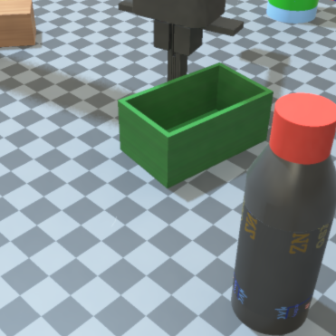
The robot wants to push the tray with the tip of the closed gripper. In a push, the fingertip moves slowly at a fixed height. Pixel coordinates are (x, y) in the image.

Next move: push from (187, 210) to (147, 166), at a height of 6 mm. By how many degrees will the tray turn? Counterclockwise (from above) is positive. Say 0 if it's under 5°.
-27
